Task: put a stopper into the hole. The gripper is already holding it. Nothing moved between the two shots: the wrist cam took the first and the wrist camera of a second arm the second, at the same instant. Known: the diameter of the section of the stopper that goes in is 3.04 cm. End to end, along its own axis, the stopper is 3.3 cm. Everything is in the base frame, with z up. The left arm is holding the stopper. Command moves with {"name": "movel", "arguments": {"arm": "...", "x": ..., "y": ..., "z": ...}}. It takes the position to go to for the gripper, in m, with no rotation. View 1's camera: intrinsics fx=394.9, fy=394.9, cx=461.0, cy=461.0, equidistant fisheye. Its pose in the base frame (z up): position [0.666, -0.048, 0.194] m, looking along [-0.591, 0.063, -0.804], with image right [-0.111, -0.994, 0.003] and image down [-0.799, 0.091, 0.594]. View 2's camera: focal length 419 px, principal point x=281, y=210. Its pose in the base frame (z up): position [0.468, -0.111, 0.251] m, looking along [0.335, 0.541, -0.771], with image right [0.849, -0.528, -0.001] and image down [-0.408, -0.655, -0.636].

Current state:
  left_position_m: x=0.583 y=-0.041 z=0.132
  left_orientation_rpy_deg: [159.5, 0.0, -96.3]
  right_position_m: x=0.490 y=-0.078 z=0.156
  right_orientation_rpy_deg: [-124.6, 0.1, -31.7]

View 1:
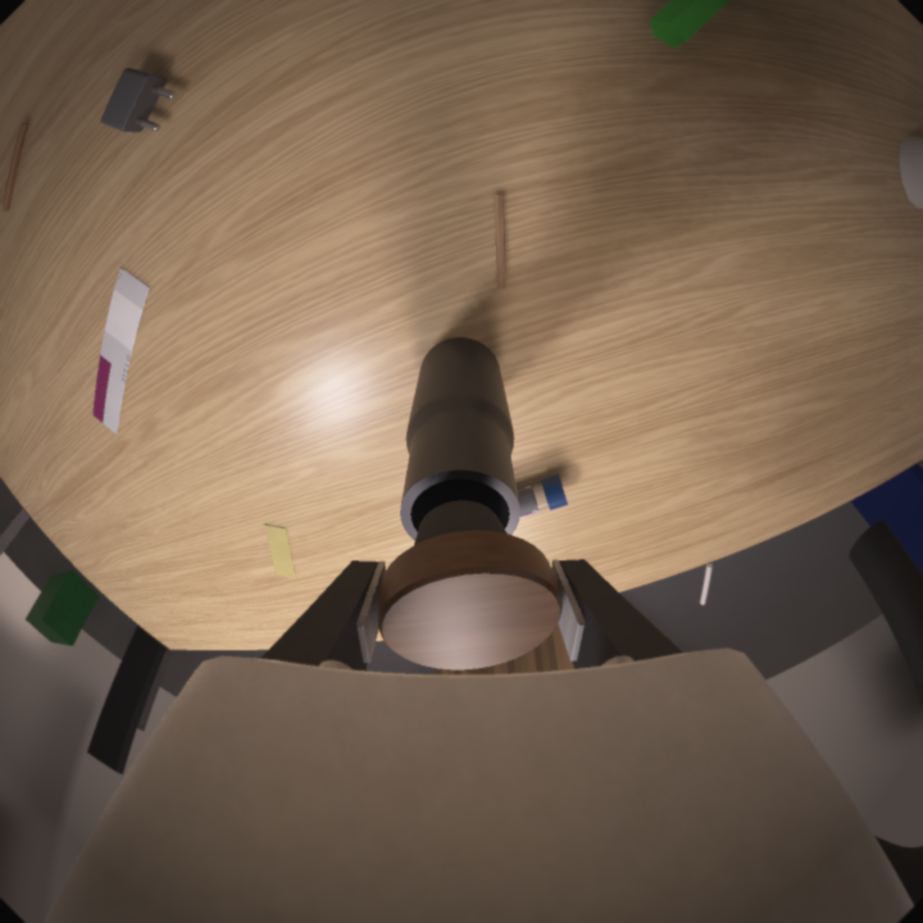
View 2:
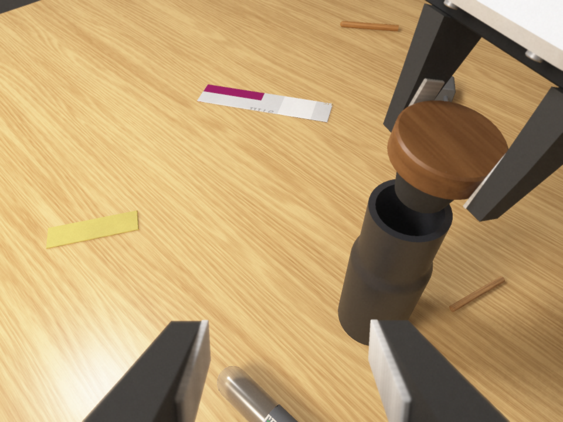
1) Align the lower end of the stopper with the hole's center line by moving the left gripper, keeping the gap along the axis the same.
{"name": "movel", "arguments": {"arm": "left", "x": 0.580, "y": -0.041, "z": 0.132}}
